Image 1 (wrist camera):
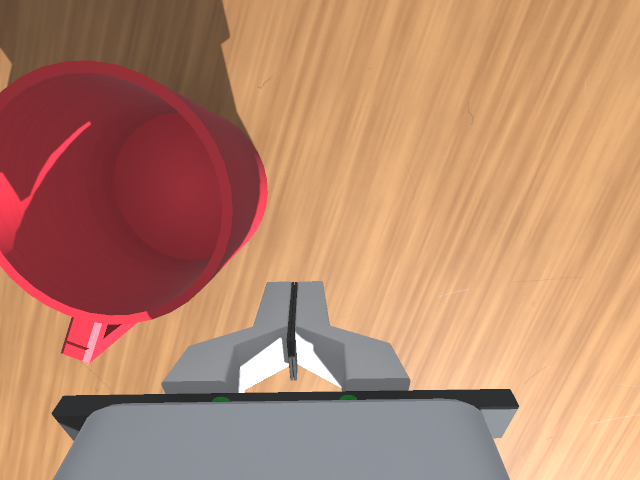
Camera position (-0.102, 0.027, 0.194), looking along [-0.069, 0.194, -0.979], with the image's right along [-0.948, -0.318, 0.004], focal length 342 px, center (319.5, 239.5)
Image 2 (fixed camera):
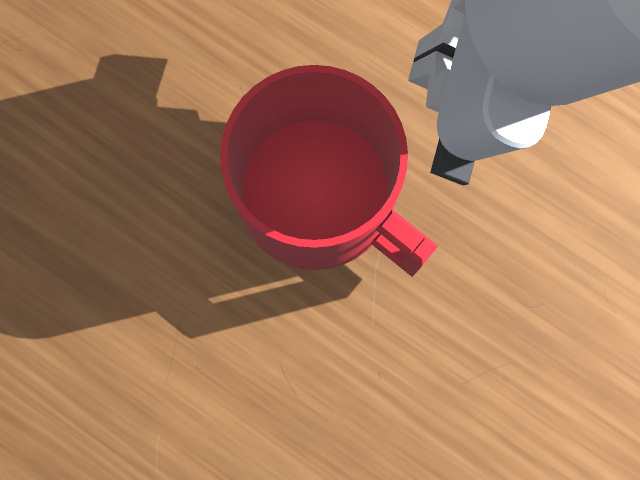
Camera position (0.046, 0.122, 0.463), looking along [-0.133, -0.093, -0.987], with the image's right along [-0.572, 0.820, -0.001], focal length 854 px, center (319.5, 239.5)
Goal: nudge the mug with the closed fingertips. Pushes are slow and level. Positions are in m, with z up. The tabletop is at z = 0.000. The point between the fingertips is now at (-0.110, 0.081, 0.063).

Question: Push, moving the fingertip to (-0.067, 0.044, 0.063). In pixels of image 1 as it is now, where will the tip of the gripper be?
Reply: (216, 182)

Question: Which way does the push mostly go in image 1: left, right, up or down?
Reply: up

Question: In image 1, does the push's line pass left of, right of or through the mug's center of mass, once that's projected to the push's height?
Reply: Right of it

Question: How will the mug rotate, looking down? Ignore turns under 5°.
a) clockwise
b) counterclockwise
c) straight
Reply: b

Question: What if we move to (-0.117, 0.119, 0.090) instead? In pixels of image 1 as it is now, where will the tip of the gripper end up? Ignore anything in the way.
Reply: (275, 435)

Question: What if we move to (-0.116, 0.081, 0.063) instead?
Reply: (309, 305)

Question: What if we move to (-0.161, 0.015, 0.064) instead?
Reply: (477, 187)

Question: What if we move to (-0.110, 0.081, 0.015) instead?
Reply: (301, 268)
